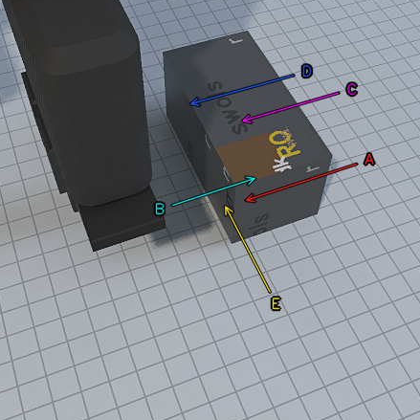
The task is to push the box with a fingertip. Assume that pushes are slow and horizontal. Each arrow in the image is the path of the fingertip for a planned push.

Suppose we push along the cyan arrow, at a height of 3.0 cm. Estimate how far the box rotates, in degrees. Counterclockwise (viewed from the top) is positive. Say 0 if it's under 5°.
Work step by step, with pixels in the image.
The push goes from [172, 205] to [254, 178].
In the image, it goes mostly right.
The center of mass is at [239, 132]. Projected to the push's height, it's at [240, 119].
The push's line passes below the center of mass.
Pushing right, below the center of mass, turns it counterclockwise.
Answer: 23
